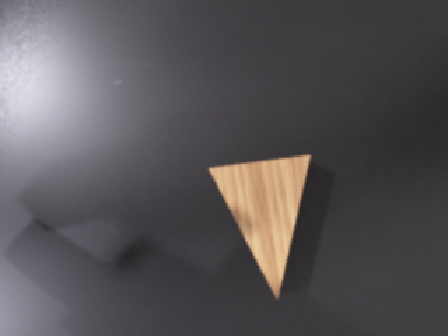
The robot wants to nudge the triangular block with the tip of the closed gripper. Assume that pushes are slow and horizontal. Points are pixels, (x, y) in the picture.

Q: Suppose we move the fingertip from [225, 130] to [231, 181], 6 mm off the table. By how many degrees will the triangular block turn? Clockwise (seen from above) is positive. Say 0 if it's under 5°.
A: -31
